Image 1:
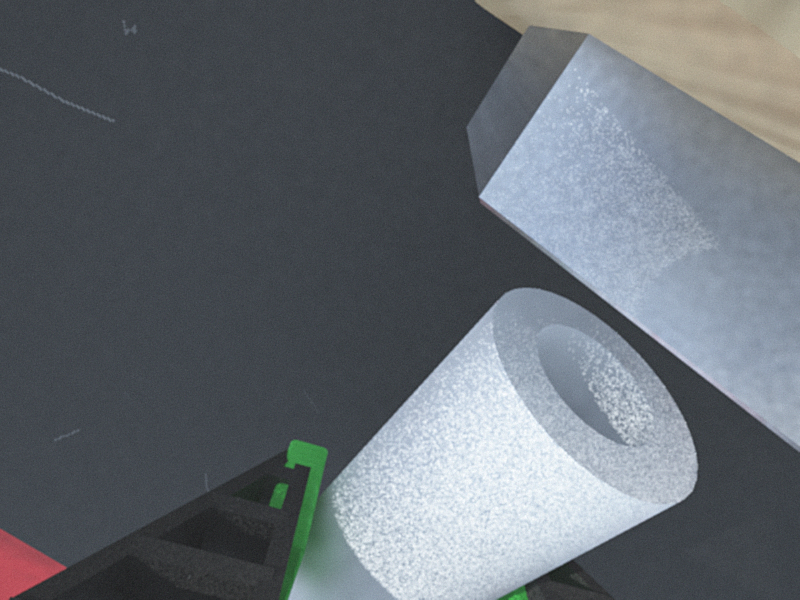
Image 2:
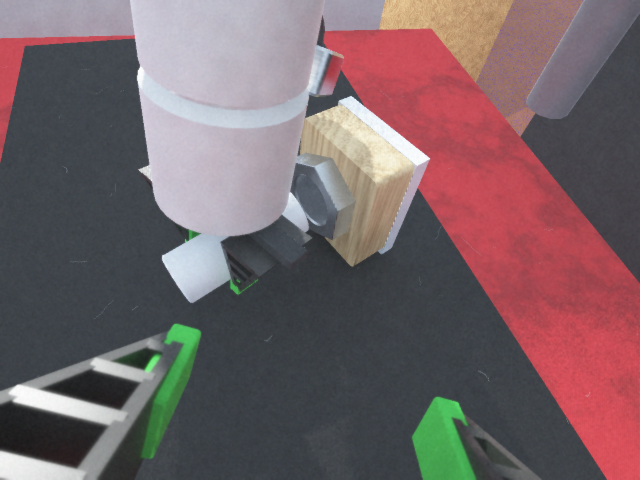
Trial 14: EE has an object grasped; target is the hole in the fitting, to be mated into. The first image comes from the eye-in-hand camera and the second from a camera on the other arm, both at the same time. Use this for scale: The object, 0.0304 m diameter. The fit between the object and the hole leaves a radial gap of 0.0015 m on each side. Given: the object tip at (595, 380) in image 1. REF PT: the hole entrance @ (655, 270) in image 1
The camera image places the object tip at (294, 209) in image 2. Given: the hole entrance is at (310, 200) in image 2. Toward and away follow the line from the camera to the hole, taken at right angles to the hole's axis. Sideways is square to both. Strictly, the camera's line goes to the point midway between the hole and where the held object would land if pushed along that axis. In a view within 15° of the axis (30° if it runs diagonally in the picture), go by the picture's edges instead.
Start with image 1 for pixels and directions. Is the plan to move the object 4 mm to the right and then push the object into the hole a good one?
Not yet. That move goes the wrong way. Swing the object's rear end 5 deg to the right and 7 deg nearer to the camera, pivoting on its tip. Move the object 4 mm to the left. Then slide it straight in.
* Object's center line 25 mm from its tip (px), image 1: (477, 475)
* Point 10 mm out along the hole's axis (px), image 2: (297, 207)
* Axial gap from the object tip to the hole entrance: 14 mm
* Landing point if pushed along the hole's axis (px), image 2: (312, 200)
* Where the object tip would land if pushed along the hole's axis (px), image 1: (682, 293)
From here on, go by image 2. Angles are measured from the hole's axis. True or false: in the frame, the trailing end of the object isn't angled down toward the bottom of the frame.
False
